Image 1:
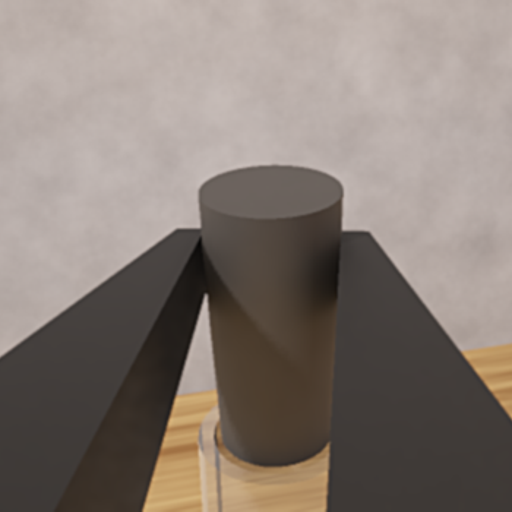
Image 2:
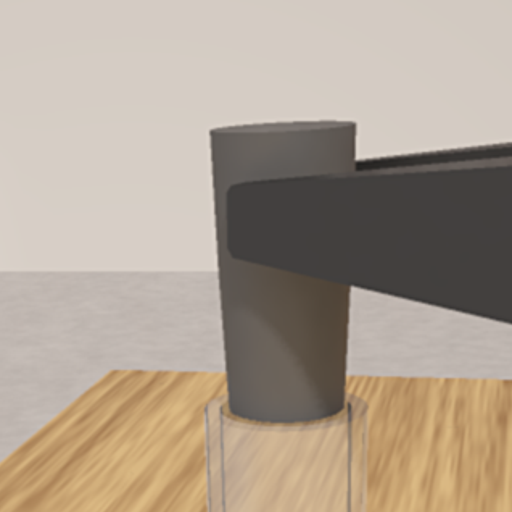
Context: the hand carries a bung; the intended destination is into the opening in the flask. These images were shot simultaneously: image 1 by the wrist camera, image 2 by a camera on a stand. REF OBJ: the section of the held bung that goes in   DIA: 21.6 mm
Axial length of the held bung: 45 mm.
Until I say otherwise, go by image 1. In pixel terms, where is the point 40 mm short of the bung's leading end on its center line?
(271, 220)
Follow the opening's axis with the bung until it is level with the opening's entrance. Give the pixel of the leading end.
(277, 430)
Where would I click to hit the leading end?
(277, 430)
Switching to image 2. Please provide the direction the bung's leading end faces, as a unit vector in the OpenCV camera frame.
[0.06, 0.94, 0.34]
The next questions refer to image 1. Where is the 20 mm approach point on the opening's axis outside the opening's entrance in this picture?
(274, 331)
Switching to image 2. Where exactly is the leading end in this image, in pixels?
(286, 406)
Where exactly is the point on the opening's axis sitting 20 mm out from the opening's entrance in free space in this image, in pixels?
(284, 289)
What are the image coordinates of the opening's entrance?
(285, 407)
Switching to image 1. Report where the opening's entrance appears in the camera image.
(277, 430)
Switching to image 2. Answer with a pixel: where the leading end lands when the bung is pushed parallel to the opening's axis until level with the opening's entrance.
(286, 407)
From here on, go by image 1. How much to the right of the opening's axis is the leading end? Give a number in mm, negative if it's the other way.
0.0
